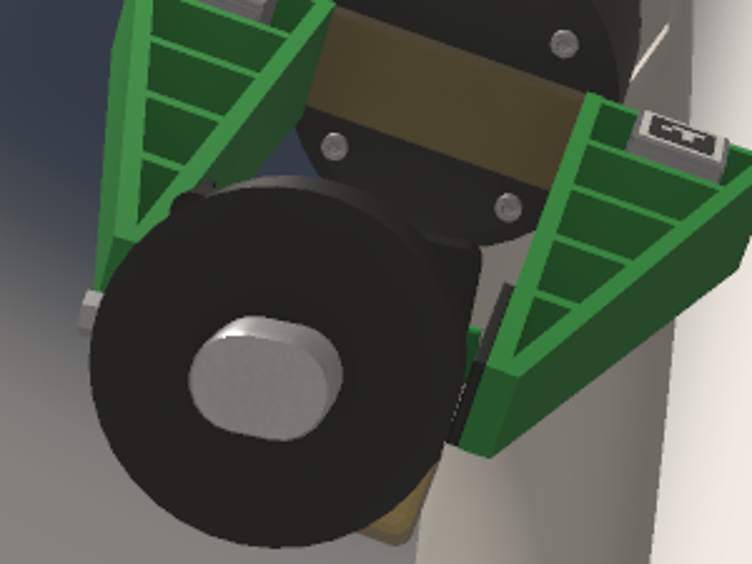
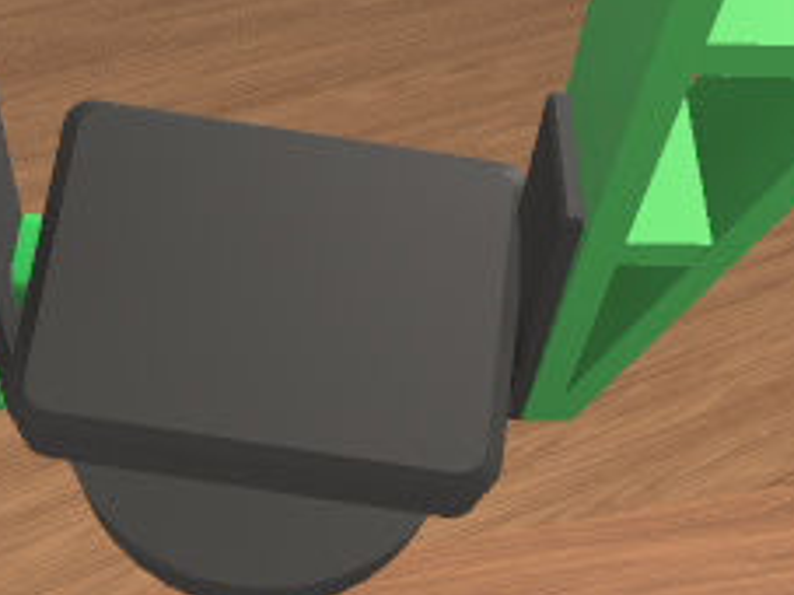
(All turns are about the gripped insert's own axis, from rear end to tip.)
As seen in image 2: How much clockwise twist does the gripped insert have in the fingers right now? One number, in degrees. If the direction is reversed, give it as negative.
7
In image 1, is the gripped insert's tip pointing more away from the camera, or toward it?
toward
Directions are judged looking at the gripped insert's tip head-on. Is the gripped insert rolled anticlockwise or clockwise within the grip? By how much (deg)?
anticlockwise, 7°
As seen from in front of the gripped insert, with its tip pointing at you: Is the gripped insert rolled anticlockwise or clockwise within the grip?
anticlockwise
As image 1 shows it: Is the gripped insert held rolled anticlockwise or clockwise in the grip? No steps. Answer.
anticlockwise
